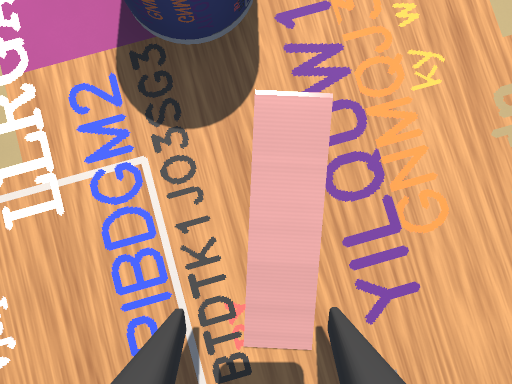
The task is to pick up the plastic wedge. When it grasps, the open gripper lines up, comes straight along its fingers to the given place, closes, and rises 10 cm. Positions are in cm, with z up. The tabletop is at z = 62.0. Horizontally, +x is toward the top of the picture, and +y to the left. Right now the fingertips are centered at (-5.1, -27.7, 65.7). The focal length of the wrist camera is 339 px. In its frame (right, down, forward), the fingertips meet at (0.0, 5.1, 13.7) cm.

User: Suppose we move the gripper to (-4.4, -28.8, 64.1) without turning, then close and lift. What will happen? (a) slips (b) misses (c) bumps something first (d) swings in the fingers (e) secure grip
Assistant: b
